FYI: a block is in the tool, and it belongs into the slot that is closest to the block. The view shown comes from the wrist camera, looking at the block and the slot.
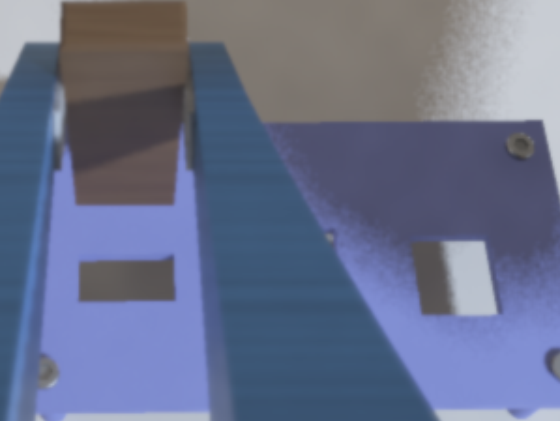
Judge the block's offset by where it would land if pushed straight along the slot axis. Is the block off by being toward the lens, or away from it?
Away from the lens, 8 mm.
